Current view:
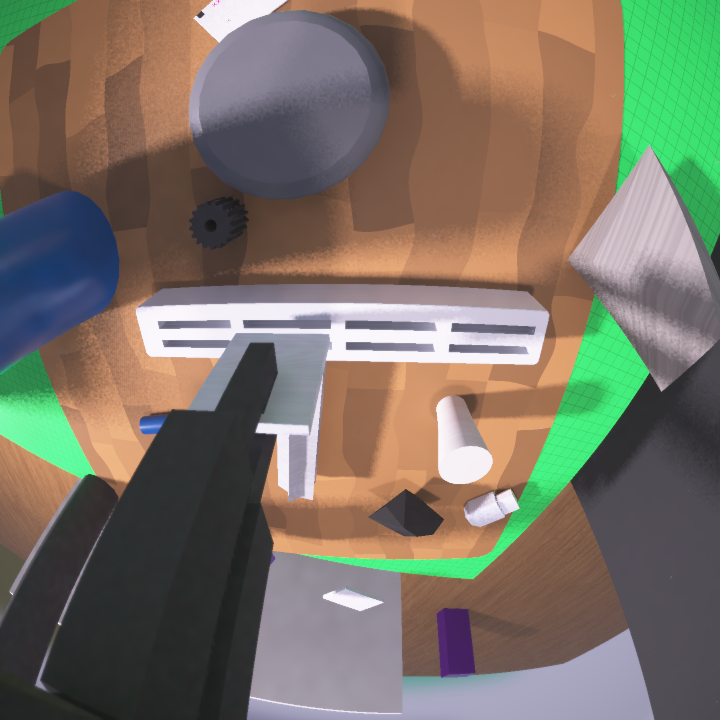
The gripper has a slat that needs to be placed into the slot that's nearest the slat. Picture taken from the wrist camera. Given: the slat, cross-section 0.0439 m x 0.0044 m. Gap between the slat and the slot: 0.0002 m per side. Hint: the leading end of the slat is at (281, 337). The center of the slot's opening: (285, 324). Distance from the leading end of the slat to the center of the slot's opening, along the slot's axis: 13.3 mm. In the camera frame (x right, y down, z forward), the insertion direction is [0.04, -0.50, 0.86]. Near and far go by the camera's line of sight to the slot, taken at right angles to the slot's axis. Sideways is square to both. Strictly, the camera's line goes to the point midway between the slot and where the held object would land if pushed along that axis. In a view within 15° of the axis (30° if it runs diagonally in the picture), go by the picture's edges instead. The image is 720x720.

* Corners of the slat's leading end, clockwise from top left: (236, 332), (329, 333), (330, 342), (237, 341)
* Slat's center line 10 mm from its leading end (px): (276, 348)
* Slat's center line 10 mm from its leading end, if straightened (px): (276, 347)
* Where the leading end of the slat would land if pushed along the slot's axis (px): (288, 325)
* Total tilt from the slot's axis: 2°
